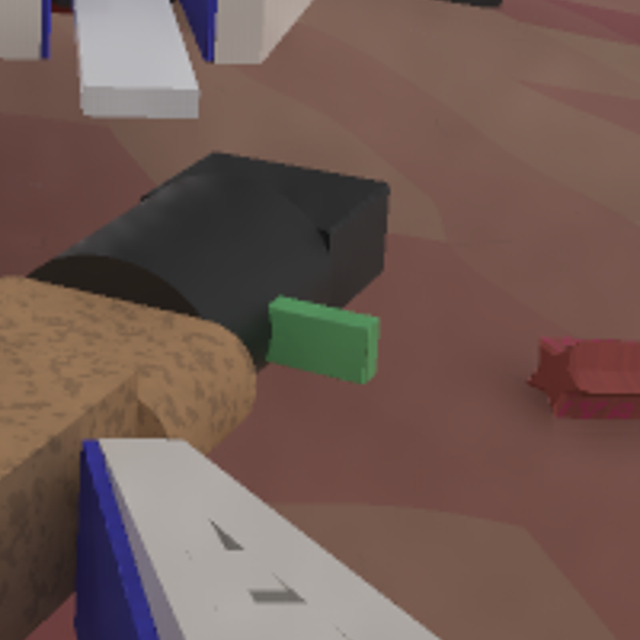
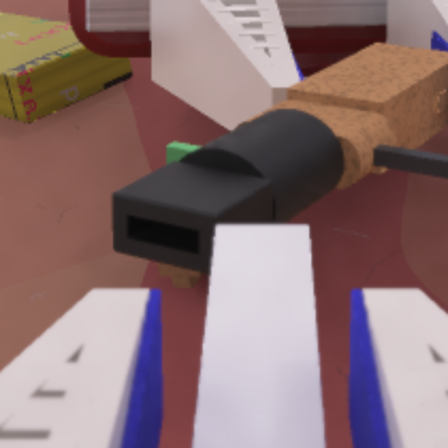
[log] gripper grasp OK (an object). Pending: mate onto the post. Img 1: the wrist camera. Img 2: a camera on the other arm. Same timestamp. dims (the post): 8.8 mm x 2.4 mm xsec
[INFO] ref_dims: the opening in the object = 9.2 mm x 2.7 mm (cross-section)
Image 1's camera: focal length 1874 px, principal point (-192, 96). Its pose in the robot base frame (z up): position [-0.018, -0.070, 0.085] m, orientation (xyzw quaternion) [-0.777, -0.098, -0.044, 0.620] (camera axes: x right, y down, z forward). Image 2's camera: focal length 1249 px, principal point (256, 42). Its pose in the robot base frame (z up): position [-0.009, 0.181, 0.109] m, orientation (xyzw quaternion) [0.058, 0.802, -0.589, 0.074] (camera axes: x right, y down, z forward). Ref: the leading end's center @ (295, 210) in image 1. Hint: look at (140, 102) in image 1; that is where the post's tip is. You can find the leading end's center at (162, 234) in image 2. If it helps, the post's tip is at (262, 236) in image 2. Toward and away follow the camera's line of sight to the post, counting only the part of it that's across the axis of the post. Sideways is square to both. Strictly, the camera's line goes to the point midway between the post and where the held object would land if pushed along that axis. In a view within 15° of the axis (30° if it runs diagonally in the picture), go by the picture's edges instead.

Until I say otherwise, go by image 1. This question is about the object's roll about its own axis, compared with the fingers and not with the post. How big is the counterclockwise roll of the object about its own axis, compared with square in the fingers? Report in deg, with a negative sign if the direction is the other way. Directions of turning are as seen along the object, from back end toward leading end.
0.3
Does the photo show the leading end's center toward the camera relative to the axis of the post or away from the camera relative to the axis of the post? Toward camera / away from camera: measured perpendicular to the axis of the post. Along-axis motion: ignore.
Away
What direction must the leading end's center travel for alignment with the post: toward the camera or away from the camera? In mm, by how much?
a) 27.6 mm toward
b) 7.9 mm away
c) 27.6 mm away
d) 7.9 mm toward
d
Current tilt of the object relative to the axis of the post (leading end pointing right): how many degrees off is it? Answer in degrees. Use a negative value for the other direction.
26.9
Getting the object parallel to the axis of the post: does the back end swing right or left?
Right
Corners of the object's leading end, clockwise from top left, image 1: (211, 149), (392, 181), (384, 274), (206, 237)
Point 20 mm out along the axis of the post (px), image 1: (157, 181)
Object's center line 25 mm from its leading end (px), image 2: (275, 165)
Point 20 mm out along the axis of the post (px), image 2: (263, 164)
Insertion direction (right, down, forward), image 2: [-0.01, 0.25, -0.97]
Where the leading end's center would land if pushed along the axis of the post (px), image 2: (152, 280)
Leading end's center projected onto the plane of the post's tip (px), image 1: (276, 164)
